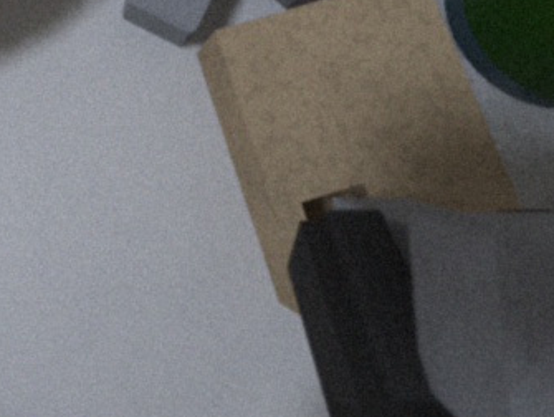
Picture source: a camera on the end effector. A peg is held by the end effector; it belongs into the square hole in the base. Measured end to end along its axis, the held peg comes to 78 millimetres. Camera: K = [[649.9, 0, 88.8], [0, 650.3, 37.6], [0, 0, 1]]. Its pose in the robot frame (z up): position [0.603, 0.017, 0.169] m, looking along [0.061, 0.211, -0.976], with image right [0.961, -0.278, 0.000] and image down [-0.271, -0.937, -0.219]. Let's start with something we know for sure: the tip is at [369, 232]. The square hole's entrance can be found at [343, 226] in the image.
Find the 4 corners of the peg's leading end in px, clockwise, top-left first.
[335, 200], [399, 200], [404, 264], [339, 263]

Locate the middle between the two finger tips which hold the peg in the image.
[424, 237]

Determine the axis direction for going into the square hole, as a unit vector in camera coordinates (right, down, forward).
[0.00, 0.22, 0.98]

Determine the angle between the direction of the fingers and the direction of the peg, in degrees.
45 deg

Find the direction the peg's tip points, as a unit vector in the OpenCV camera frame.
[0.15, 0.16, 0.98]

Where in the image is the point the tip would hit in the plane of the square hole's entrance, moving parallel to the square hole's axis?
[347, 228]

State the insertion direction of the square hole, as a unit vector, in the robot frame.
[0.00, 0.00, -1.00]

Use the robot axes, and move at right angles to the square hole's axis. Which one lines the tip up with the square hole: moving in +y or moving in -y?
+y

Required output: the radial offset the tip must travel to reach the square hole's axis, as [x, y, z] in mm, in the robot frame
[-0.6, 0.7, 0.0]

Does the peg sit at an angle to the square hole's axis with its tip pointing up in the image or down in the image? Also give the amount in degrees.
up, 5 deg

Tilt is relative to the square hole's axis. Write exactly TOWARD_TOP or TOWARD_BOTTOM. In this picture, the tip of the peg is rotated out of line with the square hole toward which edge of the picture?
TOWARD_TOP

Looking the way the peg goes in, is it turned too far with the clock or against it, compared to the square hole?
With it

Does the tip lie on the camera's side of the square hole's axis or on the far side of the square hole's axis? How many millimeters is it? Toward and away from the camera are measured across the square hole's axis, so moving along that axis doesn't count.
far side, 1 mm

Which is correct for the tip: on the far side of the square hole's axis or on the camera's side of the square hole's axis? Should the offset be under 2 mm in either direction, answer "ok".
ok

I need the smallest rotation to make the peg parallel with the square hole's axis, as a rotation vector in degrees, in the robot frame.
[-1, 9, 0]

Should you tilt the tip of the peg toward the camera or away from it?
toward
